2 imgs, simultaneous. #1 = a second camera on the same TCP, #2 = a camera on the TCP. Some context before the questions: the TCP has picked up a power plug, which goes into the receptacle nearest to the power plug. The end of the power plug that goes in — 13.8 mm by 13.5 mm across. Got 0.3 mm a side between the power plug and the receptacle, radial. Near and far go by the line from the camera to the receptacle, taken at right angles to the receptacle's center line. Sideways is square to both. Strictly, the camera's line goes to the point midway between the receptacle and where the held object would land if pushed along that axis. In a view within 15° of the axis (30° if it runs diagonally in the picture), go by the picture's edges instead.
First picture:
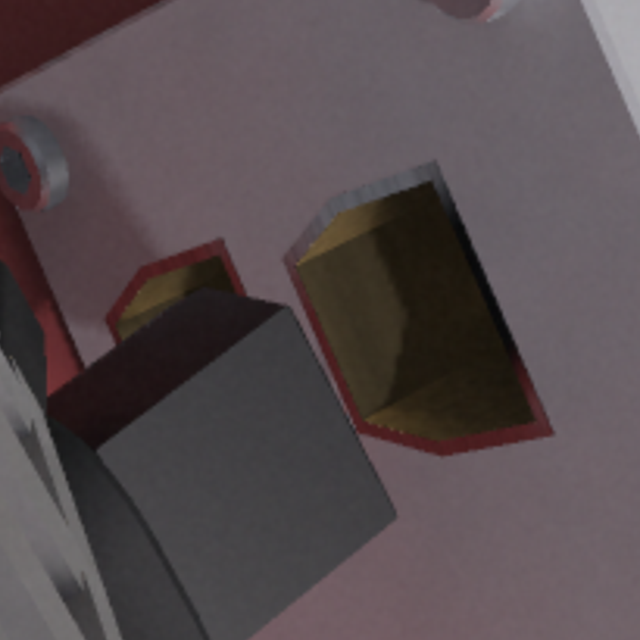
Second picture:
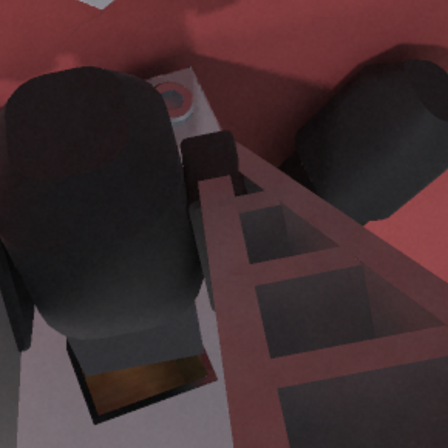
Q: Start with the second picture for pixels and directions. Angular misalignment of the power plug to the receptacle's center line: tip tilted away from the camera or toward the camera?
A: toward
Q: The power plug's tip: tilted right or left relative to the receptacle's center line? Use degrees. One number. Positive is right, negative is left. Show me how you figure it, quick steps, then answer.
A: Tip at [137, 310]
30 mm back along its center line: [82, 166]
If it were straight, that would be at [160, 193]
The difference has a component of 82.4 px left
At about 10.51 px/mm, that's 82.4 / 10.51 = 7.8 mm
Its back end leans asin(7.8 / 30) = 15° that way, so its tip points right
So: 15
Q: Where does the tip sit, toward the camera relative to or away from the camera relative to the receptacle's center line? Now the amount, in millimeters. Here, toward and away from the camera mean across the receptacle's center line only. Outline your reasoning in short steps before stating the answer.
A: The second picture: tip at [137, 310], receptacle at [132, 339]
The first picture: tip at [274, 390], receptacle at [403, 322]
Let g be the gap along the axis, d the offset away from the second picture's camera, and s the offset to the right in the second picture
s ≈ -0.1 mm
In the second picture it looks 3.3 mm out along the axis: 0.34 g + 0.94 d = 3.3
In the first picture it looks 7.8 mm out along the axis: 0.79 g + 0.47 d - 0.39 s = 7.8
Solving: g = 9.9 mm, d = -0.1 mm
So: toward, 0.1 mm
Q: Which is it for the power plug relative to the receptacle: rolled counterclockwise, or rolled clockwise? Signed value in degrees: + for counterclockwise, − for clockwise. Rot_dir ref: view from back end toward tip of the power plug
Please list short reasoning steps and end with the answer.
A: Across its tip, its midline runs from [80, 321] to [194, 299]
Matched to the receptacle, that would run from [83, 334] to [191, 287]
So it's rolled about 14° clockwise
So: -14
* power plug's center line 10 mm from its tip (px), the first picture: [134, 498]
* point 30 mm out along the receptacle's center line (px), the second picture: [152, 236]
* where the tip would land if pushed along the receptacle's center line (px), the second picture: [131, 340]
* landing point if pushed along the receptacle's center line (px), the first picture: [404, 324]
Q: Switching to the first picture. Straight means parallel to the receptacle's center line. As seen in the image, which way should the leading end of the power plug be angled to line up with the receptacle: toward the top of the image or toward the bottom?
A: bottom
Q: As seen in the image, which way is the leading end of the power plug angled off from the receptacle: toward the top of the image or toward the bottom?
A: top
